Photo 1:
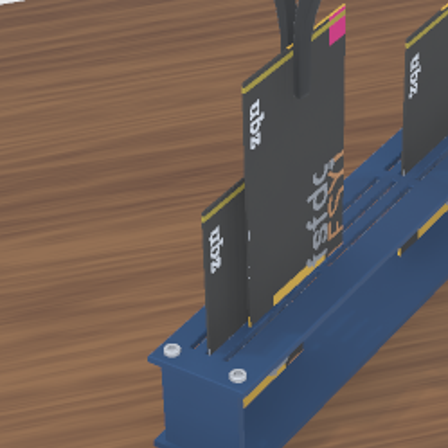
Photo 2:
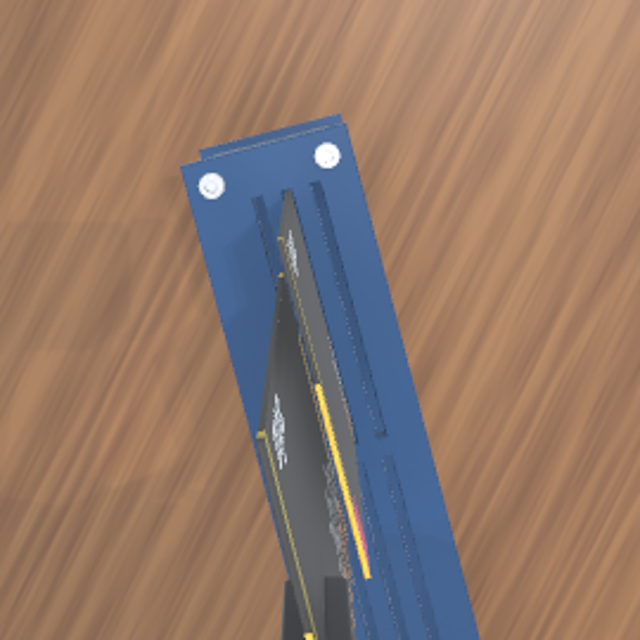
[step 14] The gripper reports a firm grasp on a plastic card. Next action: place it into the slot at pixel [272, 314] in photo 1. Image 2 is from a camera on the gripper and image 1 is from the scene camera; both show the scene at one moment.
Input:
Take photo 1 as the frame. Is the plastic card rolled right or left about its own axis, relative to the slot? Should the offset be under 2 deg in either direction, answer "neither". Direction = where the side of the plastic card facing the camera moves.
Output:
neither
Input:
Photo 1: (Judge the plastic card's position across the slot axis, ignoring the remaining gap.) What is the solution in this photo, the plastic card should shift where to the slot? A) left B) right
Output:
A
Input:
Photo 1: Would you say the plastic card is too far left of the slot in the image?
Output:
No
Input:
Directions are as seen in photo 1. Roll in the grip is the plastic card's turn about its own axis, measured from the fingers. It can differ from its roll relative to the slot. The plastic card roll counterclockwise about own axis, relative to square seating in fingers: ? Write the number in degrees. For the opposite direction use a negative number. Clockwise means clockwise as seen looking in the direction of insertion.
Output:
13.0
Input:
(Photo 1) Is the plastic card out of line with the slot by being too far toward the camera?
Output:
No
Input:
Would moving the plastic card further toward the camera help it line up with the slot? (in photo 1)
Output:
Yes
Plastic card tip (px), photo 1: (296, 284)
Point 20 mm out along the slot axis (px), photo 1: (272, 262)
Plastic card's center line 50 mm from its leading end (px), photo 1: (295, 149)
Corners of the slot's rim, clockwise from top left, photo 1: (223, 358), (315, 271), (320, 273), (227, 360)
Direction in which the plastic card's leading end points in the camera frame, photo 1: [0.06, 0.74, 0.67]
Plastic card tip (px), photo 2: (313, 398)
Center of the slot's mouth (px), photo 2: (291, 325)
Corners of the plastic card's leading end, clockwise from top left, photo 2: (280, 279), (285, 278), (345, 517), (341, 518)
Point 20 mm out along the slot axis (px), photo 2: (289, 356)
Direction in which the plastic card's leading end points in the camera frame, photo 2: [-0.02, -0.01, 1.00]
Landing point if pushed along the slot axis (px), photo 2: (313, 395)
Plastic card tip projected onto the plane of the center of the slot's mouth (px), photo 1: (296, 289)
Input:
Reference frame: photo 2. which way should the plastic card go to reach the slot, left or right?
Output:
left
